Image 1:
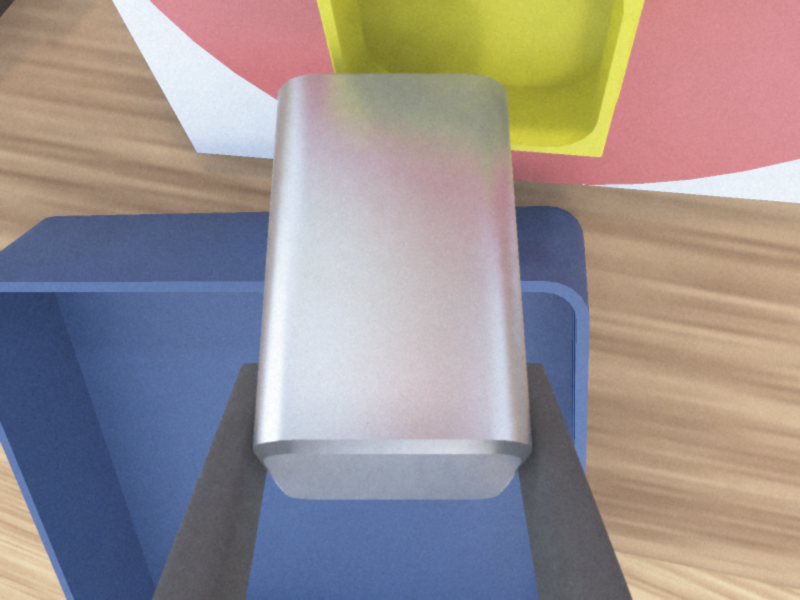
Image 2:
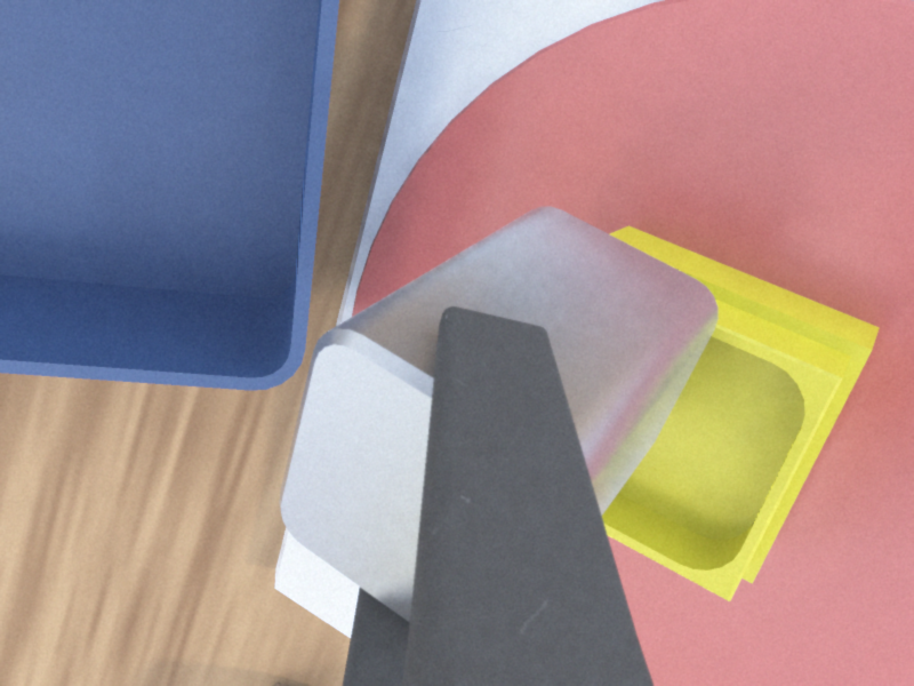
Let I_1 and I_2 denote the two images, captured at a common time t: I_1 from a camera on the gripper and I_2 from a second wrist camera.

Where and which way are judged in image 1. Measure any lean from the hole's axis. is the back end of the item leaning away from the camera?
no

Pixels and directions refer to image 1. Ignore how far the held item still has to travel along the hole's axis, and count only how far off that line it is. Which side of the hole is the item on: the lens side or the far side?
the far side

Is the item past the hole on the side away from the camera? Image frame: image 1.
Yes

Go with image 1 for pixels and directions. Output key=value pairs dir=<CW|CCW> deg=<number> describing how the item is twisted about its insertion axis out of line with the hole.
dir=CW deg=5

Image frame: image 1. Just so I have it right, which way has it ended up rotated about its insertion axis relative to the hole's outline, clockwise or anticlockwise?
Clockwise

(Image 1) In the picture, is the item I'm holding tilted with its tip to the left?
Yes

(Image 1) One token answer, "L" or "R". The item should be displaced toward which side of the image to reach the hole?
R

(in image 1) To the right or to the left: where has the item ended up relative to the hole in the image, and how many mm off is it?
To the left, 9 mm

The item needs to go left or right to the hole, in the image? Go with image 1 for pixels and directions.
Right
